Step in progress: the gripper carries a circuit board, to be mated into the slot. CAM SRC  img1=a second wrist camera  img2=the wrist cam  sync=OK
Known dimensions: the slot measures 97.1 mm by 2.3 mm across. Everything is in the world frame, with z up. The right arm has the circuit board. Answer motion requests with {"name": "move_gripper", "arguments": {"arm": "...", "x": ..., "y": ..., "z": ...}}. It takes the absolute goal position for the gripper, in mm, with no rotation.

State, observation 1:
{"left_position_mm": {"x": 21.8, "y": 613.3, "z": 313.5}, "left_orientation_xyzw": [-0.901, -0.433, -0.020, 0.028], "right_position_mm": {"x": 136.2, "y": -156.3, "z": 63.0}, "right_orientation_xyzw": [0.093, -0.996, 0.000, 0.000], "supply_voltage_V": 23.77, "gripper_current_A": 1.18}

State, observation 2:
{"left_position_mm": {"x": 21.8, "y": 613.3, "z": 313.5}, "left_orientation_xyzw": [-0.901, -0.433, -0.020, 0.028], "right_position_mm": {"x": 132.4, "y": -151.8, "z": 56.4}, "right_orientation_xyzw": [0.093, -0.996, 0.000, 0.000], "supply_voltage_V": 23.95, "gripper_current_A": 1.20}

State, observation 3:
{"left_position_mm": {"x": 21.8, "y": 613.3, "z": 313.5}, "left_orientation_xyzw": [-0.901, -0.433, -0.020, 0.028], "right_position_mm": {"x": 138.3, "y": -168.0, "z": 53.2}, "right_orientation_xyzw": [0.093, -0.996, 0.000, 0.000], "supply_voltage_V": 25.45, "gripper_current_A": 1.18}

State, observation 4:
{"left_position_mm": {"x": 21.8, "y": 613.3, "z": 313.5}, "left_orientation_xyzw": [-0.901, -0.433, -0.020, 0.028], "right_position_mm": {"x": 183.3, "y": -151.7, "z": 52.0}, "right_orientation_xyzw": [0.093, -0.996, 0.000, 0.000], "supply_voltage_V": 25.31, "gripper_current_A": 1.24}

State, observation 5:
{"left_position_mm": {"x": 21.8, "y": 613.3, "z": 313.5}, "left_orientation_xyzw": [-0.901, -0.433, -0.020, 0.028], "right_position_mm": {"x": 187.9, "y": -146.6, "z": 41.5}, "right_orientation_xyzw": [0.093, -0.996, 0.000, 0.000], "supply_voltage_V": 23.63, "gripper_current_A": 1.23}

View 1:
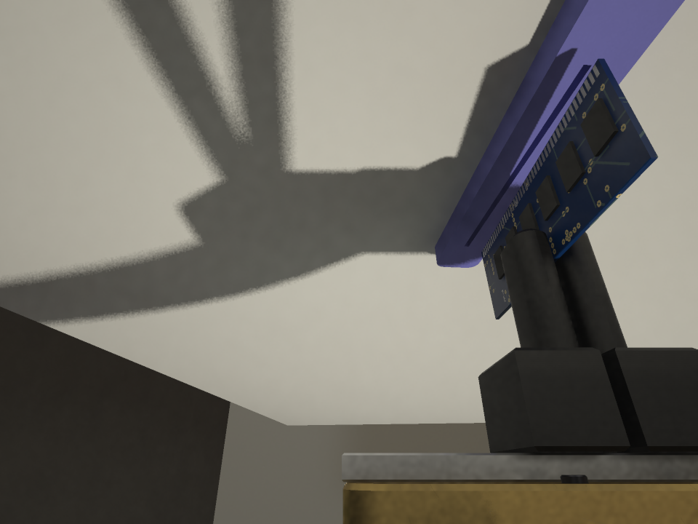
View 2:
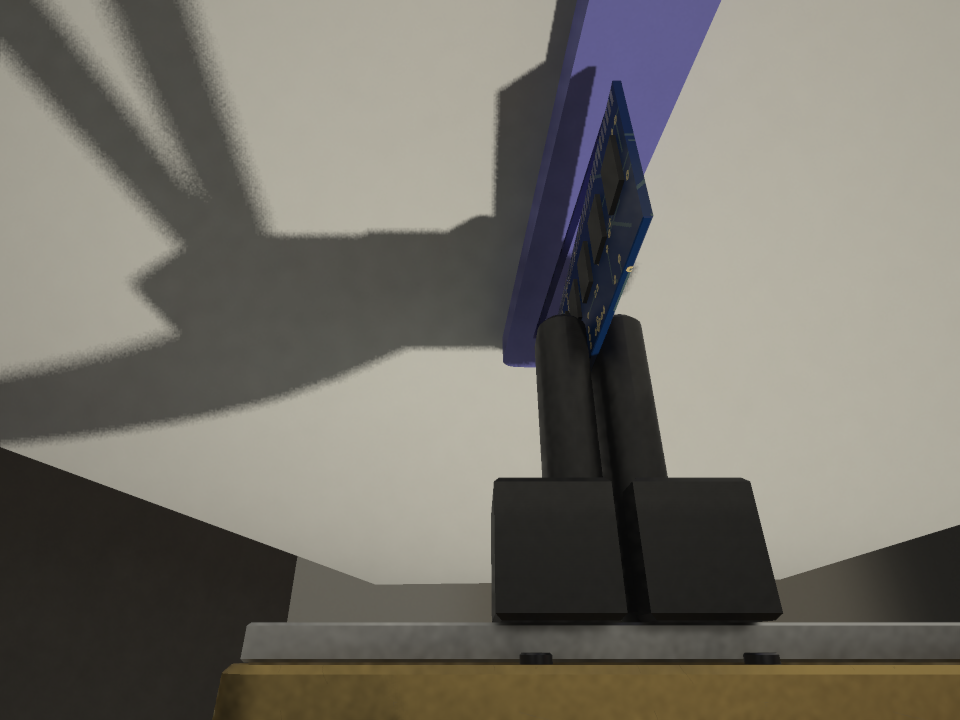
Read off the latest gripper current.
1.23 A
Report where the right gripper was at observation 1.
{"x": 136.2, "y": -156.3, "z": 63.0}
